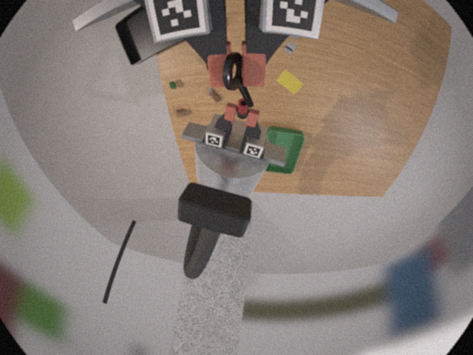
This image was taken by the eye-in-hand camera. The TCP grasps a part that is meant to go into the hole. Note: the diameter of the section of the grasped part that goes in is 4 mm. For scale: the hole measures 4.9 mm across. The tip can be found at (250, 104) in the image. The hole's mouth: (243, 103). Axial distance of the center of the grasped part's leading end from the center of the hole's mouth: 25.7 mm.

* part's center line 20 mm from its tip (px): (243, 89)
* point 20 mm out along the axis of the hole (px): (244, 95)
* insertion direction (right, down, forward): [0.01, -0.17, 0.99]
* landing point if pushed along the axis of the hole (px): (248, 113)
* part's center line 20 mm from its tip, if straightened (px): (253, 94)
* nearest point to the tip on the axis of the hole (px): (244, 92)

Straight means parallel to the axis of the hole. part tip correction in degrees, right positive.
-14

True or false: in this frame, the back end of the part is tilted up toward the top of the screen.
True

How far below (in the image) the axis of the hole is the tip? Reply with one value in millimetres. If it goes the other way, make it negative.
8.0

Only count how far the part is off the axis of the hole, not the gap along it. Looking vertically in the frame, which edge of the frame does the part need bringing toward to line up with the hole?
The top edge
